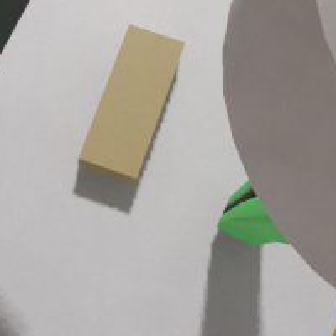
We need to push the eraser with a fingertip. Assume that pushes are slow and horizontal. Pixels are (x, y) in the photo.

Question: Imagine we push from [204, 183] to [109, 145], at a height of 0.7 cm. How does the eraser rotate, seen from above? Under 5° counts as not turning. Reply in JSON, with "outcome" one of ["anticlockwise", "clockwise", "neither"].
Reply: {"outcome": "clockwise"}
